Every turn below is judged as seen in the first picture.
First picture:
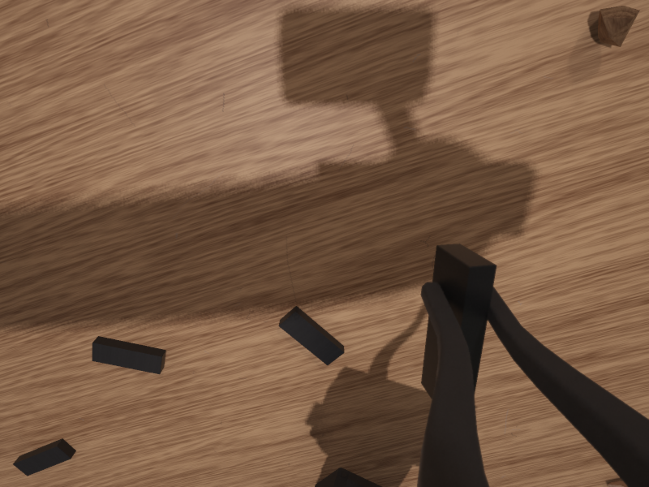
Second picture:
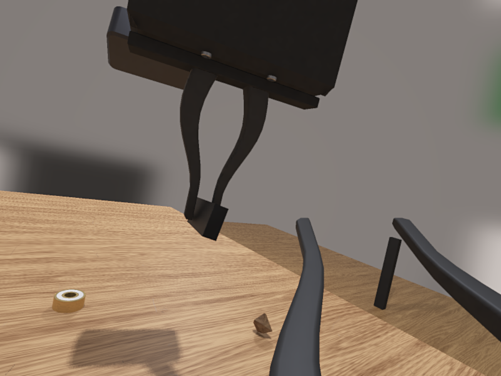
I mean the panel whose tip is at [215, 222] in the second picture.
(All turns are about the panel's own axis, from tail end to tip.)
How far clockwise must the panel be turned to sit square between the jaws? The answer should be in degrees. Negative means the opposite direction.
11

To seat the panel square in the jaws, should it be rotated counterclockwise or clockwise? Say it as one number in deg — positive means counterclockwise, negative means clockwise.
-11

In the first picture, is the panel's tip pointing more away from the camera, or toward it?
away
